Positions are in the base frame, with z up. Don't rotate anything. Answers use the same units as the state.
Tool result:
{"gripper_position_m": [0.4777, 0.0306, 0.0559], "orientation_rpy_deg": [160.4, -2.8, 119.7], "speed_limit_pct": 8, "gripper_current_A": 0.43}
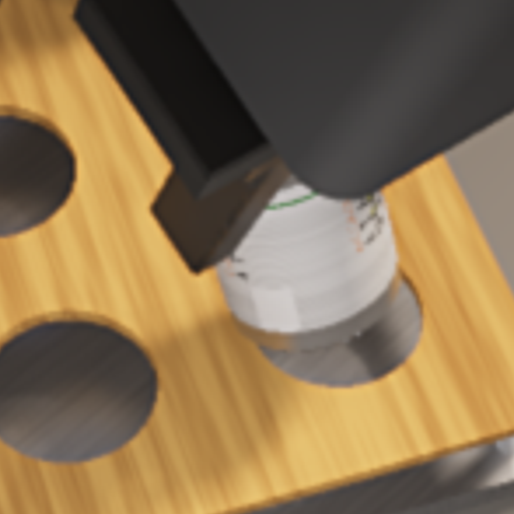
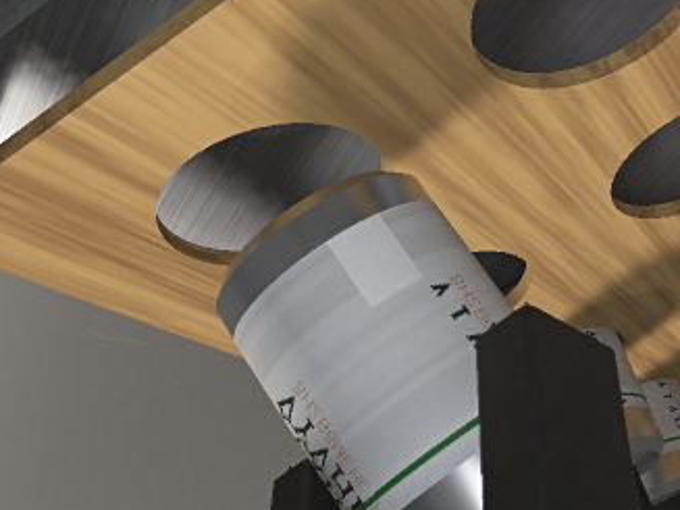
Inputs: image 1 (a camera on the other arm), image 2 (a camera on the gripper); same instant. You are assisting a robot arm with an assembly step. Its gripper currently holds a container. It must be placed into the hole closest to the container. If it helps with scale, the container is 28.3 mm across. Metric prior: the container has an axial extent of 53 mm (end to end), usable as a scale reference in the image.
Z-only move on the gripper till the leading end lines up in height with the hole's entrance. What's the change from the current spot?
[0.0000, 0.0000, -0.0103]
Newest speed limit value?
8%
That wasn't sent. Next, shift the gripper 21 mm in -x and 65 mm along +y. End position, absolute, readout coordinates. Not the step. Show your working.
Now at [0.4777, 0.0306, 0.0559]
Move by [-0.0210, 0.0650, 0.0000]
x: 0.4777 - 0.0210 = 0.4567
y: 0.0306 + 0.0650 = 0.0956
z: 0.0559 + 0.0000 = 0.0559
=> [0.4567, 0.0956, 0.0559]
